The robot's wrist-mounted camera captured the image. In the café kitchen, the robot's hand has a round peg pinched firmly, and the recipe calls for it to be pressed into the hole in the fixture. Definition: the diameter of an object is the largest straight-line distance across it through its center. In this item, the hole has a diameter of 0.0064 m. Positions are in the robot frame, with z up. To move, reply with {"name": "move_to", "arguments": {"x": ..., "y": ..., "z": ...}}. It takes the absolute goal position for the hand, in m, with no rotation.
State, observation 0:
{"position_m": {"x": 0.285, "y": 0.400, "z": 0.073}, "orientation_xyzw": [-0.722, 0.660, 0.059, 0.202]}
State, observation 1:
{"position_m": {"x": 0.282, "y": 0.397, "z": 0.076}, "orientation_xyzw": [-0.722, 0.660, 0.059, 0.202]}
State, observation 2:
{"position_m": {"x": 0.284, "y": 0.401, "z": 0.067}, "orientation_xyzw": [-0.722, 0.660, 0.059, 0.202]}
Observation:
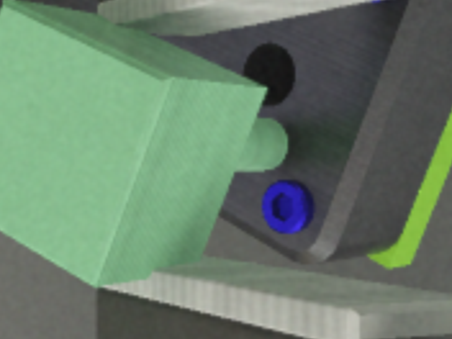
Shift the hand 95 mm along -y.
{"name": "move_to", "arguments": {"x": 0.284, "y": 0.306, "z": 0.067}}
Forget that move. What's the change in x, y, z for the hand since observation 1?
{"x": 0.002, "y": 0.004, "z": -0.009}
